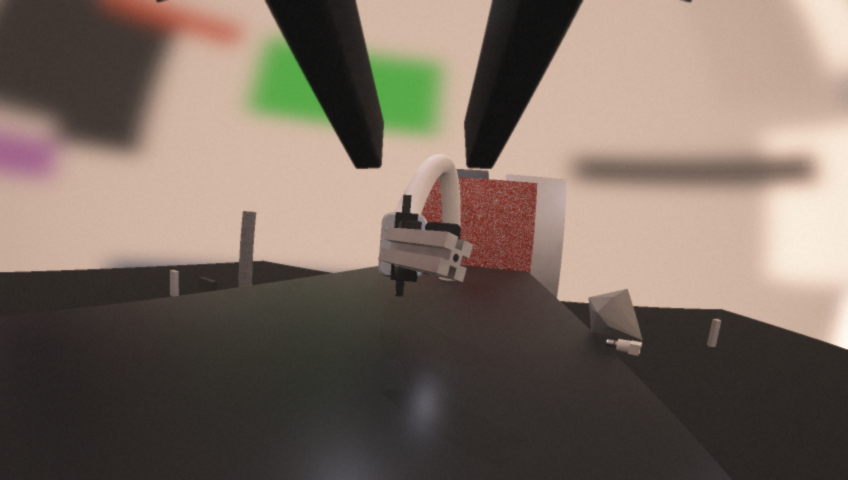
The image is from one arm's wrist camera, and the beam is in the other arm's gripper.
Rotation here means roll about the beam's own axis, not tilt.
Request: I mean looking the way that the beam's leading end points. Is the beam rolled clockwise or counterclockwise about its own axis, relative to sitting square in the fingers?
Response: counterclockwise
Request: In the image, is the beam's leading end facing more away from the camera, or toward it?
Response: toward
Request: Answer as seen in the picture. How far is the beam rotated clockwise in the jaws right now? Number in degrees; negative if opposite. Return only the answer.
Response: 15
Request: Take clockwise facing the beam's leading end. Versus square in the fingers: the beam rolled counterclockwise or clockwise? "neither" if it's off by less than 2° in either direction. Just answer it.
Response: clockwise
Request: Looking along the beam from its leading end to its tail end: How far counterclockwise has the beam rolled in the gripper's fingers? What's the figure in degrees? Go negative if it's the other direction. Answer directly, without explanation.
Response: -15
